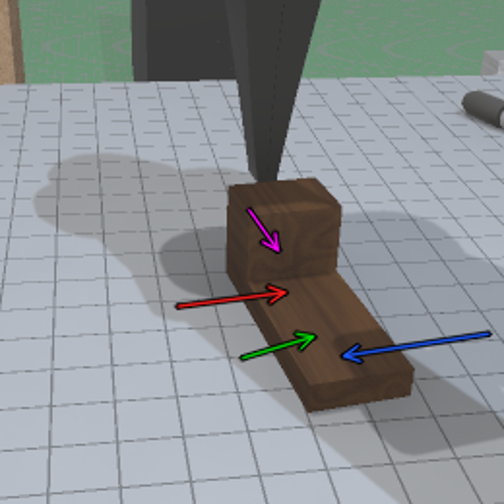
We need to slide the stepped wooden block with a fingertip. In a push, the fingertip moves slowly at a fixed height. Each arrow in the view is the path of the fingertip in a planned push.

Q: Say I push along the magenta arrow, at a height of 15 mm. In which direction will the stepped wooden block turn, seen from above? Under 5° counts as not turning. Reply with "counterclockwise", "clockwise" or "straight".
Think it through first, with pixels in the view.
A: The push goes from (249, 209) to (277, 250).
In the view, it goes mostly down.
The center of mass is at (297, 276).
The push's line passes through the center of mass.
Pushing down, through the center of mass, slides it with almost no turn.
Answer: straight
